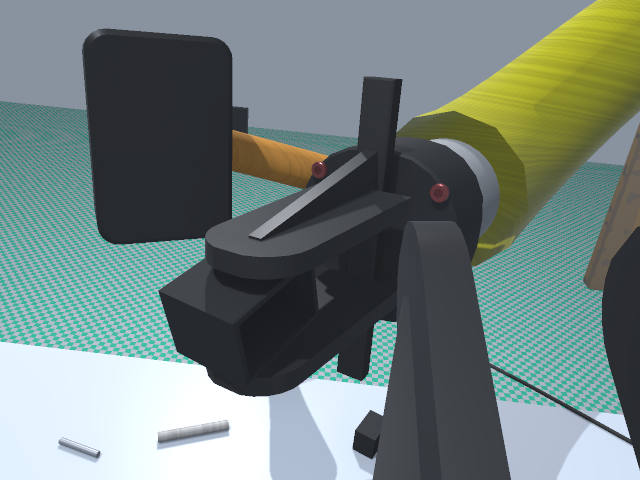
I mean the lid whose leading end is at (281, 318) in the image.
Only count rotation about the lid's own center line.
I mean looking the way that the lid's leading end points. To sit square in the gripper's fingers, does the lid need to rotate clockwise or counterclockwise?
counterclockwise
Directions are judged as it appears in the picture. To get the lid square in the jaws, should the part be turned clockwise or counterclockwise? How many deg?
clockwise, 15 degrees
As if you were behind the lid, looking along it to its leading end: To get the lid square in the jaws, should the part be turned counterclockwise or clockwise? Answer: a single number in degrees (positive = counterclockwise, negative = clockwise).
15
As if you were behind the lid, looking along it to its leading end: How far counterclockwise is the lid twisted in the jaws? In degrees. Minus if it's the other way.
-15
